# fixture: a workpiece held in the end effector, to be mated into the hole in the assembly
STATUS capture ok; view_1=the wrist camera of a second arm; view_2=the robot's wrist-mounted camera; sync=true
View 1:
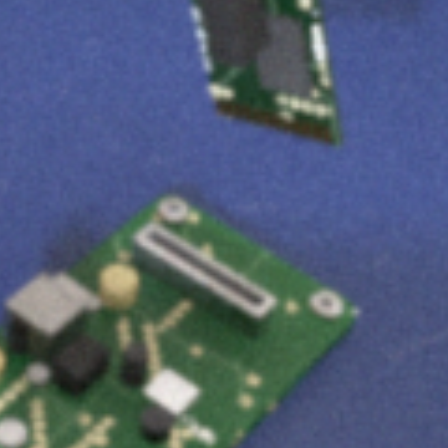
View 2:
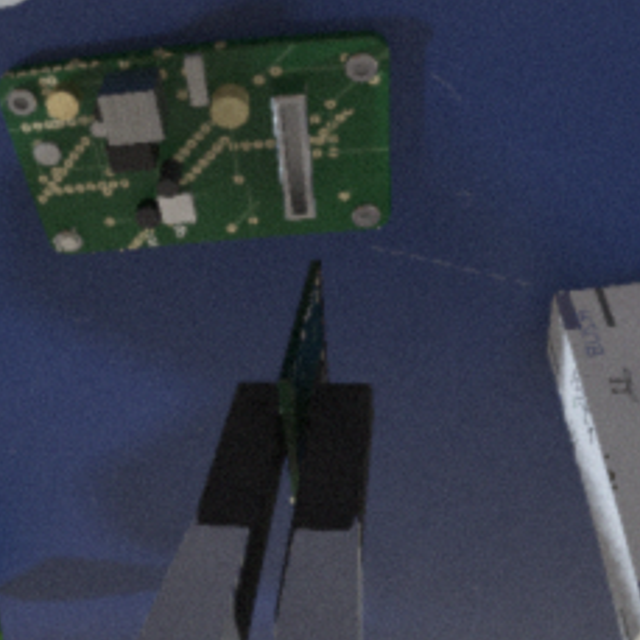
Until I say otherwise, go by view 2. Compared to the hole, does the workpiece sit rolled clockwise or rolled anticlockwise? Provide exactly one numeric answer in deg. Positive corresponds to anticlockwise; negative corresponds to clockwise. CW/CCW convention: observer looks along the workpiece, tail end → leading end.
0
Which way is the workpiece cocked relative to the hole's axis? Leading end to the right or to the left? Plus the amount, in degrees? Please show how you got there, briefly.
Leading end at (320, 327)
30 mm back along its center line: (296, 443)
If it were straight, that would be at (329, 485)
The difference has a component of 31.0 px to the left
At about 7.21 px/mm, that's 31.0 / 7.21 = 4.3 mm
Its tail end leans asin(4.3 / 30) = 8° that way, so its leading end points to the right
=> right, 8 degrees
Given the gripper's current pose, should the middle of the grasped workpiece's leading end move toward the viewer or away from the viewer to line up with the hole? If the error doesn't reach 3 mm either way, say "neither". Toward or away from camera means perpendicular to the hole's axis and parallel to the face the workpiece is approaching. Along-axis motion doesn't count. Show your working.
View 2: leading end at (320, 327), hole at (294, 162)
View 1: leading end at (278, 129), hole at (204, 267)
Let g be the gap along the axis, d the offset away from view 2's camera, and s the offset to the right in view 2
s ≈ 3.9 mm
In view 2 it looks 27.1 mm out along the axis: 0.6 g + 0.8 d - 0.02 s = 27.1
In view 1 it looks 25.5 mm out along the axis: 0.71 g - 0.37 d + 0.6 s = 25.5
Solving: g = 36.2 mm, d = 6.8 mm
=> toward
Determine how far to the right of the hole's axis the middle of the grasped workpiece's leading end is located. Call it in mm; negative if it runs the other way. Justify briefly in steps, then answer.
Leading end at (320, 327), hole at (294, 162)
Gap along the axis ≈ 36.3 mm
Pushed straight in, it lands at (315, 189)
Its miss has a component of 20.0 px to the right
Scale that way ≈ 5.16 px/mm
Offset = 20.0 / 5.16 = 3.9 mm
=> 3.9
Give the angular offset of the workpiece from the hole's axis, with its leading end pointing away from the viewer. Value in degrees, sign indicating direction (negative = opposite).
17
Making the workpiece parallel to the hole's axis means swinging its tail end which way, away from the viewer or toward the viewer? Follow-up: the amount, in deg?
away, 17 degrees
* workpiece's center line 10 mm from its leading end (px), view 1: (269, 81)
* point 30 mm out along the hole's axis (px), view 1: (228, 147)
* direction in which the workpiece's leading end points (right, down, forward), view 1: [0.25, 0.77, 0.58]
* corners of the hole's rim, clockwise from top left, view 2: (280, 104), (297, 103), (308, 214), (292, 215)
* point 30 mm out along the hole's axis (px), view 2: (295, 272)
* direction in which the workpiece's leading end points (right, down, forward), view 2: [0.01, -0.51, 0.86]
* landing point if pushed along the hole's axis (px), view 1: (245, 276)
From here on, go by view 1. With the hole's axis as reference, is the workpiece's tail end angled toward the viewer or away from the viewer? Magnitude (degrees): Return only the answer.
away, 1 degree
